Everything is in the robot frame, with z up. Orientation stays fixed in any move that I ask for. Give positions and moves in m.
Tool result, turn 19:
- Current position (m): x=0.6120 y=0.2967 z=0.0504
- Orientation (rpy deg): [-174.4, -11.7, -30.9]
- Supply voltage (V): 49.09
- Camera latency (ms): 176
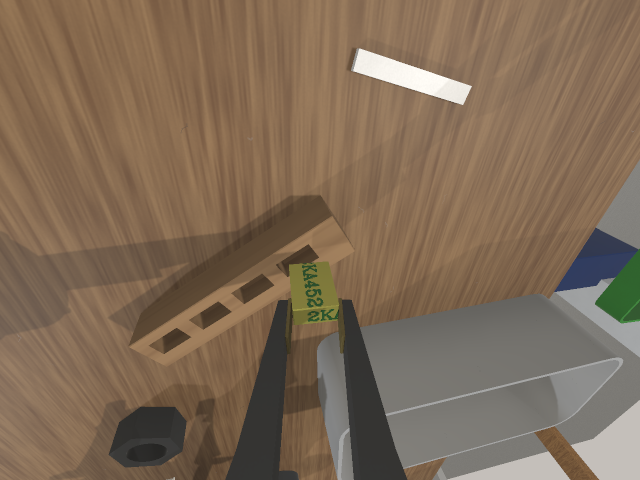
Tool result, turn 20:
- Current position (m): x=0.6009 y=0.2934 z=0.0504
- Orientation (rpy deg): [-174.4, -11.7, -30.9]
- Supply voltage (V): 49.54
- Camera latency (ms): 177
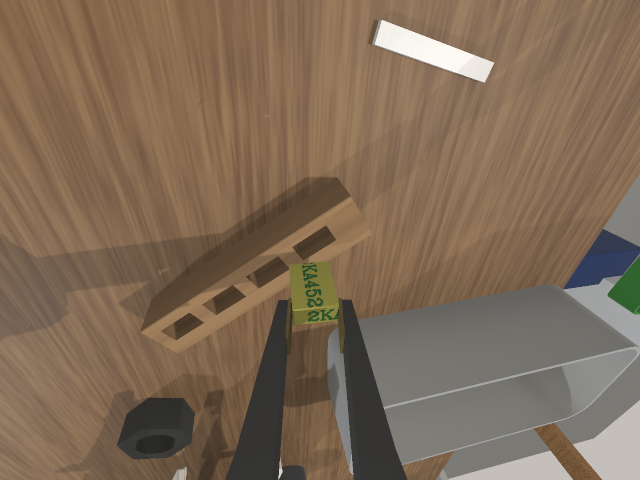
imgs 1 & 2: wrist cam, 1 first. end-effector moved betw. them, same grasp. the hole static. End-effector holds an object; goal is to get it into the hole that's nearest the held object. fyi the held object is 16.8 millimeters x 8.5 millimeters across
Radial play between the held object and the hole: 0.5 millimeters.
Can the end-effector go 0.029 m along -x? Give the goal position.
x=0.5719 y=0.2934 z=0.0504
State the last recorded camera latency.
177 ms
